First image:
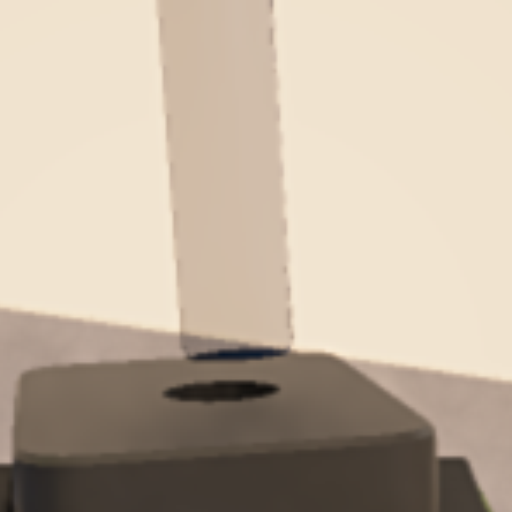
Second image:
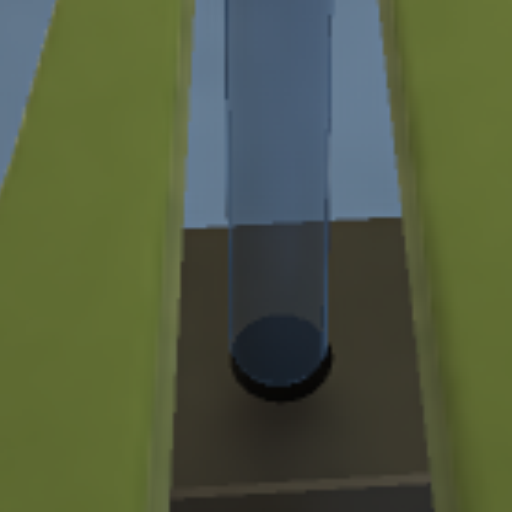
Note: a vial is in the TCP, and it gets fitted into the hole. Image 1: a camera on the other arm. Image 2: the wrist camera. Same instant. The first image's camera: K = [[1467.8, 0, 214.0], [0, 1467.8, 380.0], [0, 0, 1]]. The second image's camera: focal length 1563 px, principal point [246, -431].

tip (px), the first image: [238, 354]
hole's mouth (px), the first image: [221, 391]
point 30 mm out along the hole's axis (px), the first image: [206, 50]
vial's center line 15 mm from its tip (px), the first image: [227, 186]
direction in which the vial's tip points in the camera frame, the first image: [0.07, 0.99, 0.14]
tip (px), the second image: [278, 348]
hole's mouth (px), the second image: [281, 357]
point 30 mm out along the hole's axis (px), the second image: [273, 133]
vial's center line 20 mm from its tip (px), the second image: [278, 195]
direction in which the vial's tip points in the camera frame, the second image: [0.01, 0.93, 0.37]
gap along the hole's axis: 3.3 mm
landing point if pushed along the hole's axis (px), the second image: [279, 370]
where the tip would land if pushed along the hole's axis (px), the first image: [239, 390]

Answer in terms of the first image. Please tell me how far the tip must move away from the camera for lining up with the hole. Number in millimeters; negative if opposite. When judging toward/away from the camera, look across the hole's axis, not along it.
0.1

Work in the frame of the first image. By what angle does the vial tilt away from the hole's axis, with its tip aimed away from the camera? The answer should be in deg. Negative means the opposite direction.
-1.4

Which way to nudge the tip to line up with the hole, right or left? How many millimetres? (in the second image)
0.3 mm right
